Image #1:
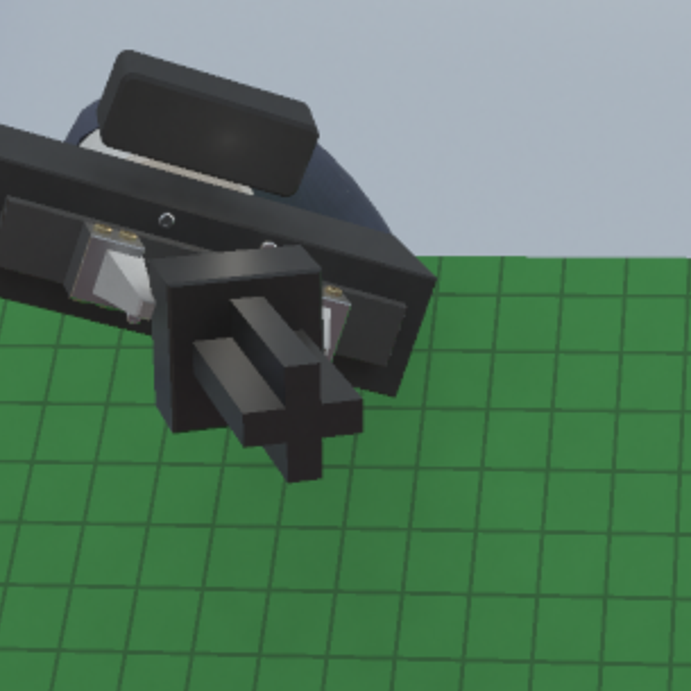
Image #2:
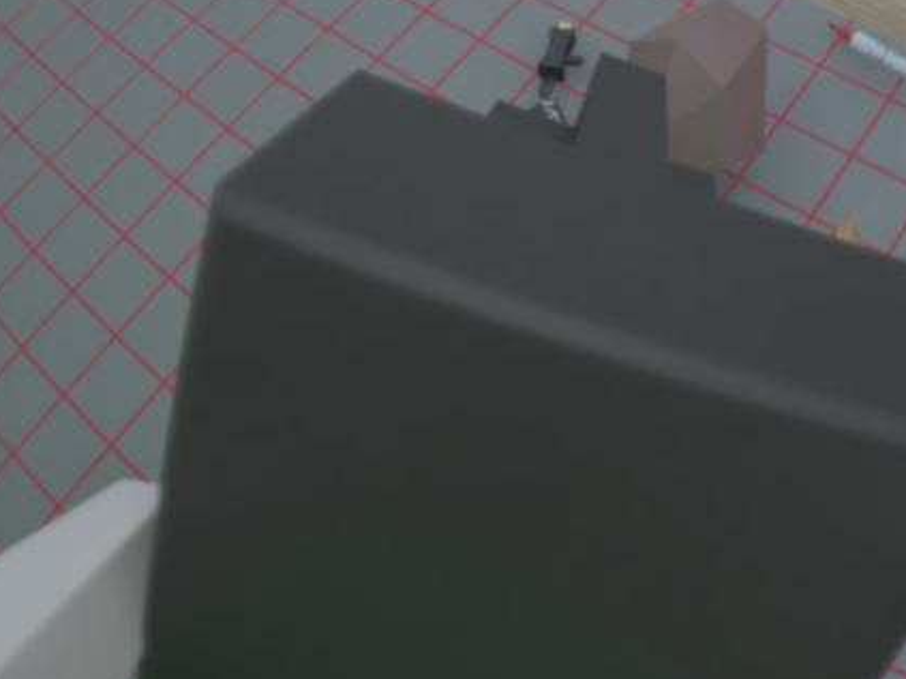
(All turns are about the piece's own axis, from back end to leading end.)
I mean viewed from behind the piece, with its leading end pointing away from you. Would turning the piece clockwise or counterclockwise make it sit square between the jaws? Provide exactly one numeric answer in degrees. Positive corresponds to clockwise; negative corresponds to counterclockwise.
-21

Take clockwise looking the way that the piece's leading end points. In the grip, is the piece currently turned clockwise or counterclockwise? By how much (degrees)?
Clockwise, 21 deg
